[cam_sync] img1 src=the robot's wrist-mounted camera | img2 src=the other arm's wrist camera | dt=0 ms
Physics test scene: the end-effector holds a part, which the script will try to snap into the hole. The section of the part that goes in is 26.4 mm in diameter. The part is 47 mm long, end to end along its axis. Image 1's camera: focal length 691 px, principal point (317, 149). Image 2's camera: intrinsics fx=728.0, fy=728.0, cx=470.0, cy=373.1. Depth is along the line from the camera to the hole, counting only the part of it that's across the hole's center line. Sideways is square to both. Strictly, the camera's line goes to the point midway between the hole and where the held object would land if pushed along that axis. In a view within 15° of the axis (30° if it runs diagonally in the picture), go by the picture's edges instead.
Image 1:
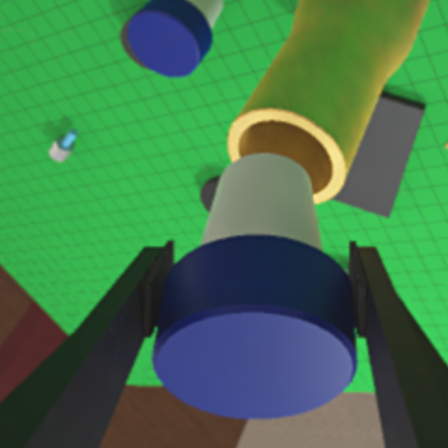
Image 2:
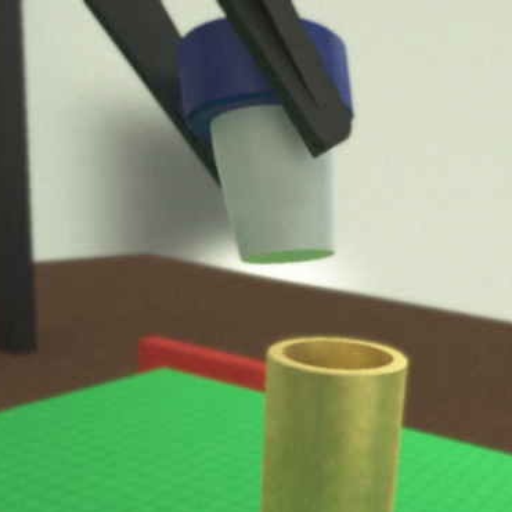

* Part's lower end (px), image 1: (265, 187)
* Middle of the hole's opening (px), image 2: (338, 354)
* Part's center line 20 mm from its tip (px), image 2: (277, 169)
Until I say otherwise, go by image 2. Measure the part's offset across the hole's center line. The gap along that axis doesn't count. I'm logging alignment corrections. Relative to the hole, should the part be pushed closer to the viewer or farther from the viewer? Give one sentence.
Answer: It should be pushed farther from the viewer.
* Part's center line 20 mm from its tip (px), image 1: (261, 255)
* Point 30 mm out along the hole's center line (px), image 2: (347, 230)
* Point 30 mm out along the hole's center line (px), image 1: (242, 242)
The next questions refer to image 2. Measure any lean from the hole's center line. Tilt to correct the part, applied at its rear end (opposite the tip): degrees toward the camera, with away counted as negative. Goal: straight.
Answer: 16°
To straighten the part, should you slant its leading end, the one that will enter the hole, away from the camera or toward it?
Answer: away
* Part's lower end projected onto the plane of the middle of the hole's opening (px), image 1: (297, 126)
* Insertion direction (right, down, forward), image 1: [0.30, -0.64, 0.71]
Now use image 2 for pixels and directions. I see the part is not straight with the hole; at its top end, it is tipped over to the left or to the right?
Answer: It is tipped to the left.
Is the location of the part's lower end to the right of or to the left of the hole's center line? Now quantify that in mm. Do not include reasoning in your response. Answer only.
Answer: 13 mm left
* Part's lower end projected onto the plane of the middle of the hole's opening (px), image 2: (283, 354)
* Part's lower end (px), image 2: (288, 257)
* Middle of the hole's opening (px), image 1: (285, 160)
